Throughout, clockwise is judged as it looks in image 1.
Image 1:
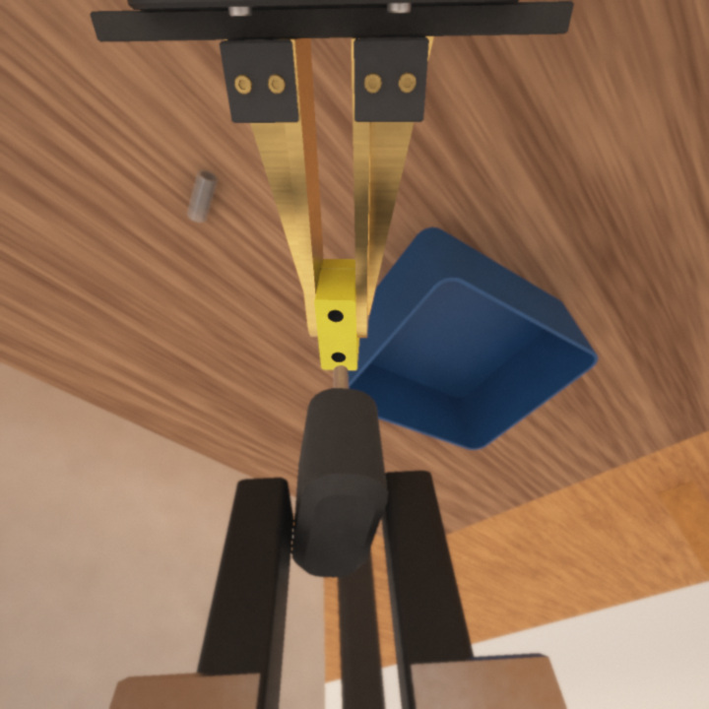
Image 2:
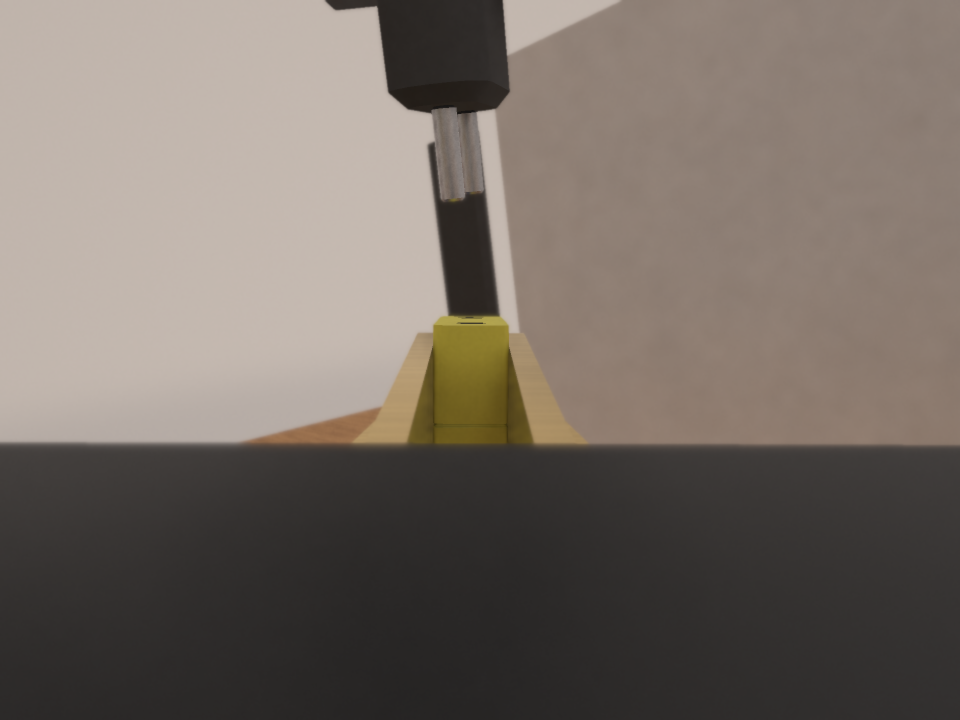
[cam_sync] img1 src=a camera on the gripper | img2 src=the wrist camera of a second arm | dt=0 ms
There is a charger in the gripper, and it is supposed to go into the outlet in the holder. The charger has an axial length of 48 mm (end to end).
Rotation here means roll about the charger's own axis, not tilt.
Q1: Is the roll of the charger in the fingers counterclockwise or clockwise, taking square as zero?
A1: clockwise
